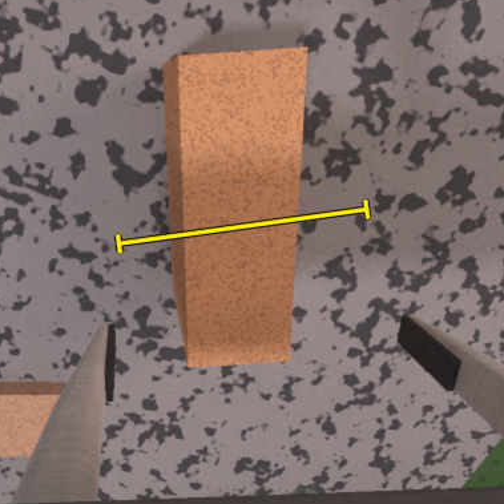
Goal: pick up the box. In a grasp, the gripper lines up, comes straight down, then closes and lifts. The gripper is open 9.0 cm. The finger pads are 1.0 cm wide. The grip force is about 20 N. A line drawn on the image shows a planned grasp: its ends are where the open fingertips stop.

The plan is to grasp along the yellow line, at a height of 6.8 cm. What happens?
It's held firmly, and lifts cleanly.
